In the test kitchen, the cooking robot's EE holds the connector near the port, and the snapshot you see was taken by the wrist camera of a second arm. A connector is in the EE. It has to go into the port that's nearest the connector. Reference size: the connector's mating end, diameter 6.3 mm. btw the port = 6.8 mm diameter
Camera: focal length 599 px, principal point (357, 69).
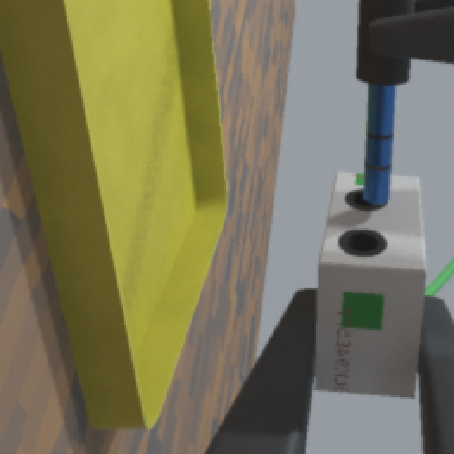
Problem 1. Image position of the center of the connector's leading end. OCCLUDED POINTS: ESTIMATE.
(376, 200)

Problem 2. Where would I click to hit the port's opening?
(366, 199)

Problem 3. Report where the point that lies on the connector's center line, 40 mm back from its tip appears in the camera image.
(384, 33)

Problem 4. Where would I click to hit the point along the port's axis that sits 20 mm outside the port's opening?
(370, 123)

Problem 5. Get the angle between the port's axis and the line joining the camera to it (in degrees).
60°

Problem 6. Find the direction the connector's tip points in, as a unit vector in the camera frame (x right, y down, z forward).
[-0.04, 0.96, 0.26]

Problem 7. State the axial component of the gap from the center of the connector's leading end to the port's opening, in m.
0.0020 m

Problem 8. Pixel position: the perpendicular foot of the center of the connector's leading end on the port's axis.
(366, 192)

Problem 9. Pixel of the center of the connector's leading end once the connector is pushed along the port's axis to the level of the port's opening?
(375, 207)

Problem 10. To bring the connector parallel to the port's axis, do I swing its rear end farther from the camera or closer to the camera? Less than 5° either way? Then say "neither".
neither

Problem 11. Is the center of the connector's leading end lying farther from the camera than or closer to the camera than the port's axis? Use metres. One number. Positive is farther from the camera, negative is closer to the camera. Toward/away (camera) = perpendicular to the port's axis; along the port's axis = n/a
-0.0035

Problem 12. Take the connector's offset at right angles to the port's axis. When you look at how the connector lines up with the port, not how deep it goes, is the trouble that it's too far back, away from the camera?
No
